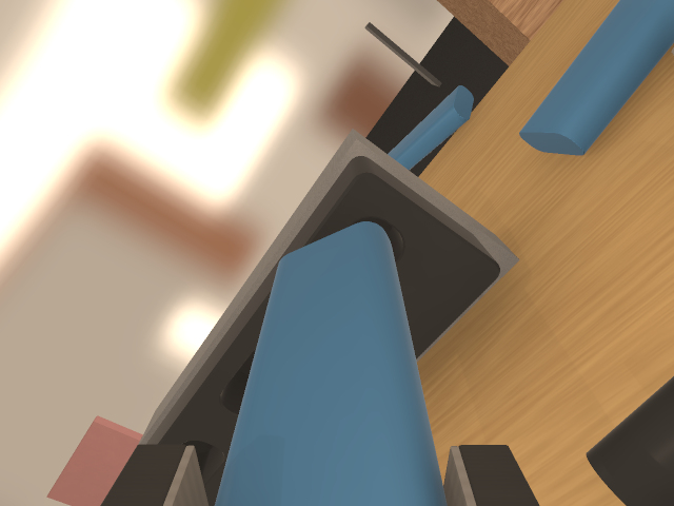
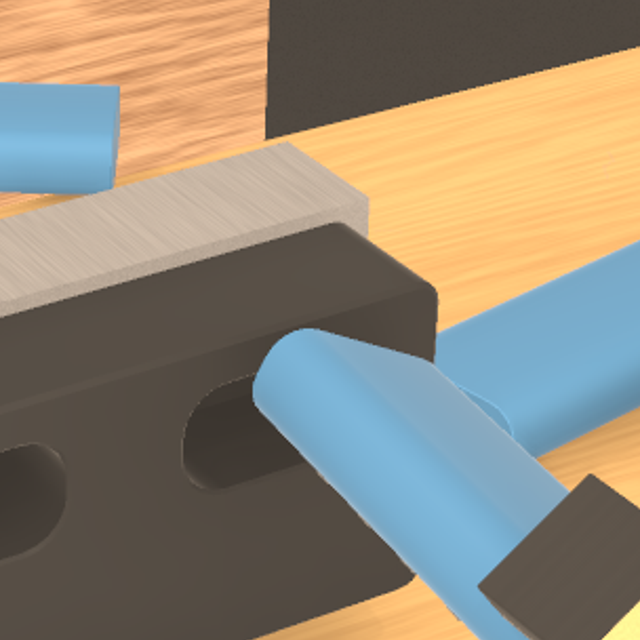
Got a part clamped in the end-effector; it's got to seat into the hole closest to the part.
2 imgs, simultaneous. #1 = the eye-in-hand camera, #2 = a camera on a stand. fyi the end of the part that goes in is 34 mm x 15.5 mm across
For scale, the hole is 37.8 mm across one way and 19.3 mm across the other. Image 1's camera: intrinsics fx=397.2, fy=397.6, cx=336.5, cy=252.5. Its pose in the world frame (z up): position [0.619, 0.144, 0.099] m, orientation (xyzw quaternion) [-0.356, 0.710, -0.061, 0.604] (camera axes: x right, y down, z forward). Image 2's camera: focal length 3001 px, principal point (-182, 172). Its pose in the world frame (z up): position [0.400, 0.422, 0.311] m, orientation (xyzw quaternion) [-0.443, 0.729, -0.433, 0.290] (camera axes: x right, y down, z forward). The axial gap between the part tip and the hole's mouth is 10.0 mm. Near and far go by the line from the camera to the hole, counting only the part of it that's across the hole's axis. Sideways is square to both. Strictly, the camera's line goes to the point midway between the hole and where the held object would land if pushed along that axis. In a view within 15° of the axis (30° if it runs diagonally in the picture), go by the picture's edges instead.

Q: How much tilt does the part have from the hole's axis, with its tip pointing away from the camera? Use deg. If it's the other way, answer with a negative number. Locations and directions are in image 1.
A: -4.8

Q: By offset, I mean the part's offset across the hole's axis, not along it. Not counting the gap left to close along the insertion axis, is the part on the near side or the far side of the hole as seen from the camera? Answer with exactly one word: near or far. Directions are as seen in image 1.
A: near

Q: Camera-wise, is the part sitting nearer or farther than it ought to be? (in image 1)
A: nearer

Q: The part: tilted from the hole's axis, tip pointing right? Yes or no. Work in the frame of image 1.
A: Yes

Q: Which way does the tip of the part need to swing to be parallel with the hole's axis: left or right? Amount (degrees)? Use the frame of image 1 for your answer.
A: Left, 2.0°

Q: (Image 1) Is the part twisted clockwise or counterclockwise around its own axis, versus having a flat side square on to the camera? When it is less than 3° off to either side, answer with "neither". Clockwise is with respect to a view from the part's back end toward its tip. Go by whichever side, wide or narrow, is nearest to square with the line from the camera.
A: Counterclockwise

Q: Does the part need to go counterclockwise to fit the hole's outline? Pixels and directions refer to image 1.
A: Yes

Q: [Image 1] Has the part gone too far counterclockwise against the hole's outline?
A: No

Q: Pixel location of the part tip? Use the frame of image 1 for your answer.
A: (333, 259)

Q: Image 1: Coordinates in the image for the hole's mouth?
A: (353, 270)

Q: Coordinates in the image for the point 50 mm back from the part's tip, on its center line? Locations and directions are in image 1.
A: (328, 403)

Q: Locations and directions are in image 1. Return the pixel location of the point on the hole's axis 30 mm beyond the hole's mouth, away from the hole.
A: (359, 325)

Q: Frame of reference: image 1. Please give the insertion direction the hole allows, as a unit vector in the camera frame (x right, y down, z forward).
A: [-0.02, -0.43, 0.90]

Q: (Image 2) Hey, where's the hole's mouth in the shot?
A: (287, 419)

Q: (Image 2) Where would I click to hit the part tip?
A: (346, 386)

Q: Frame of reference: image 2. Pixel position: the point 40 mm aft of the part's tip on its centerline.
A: (488, 526)

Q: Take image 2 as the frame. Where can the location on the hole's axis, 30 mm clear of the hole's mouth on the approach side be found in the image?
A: (401, 512)

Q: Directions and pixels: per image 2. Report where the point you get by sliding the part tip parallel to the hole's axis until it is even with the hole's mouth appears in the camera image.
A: (309, 357)

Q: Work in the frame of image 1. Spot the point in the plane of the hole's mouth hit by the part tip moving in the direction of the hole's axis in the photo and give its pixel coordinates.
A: (333, 245)

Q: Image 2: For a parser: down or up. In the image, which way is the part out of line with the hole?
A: up

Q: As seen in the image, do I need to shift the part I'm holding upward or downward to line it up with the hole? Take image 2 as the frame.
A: downward
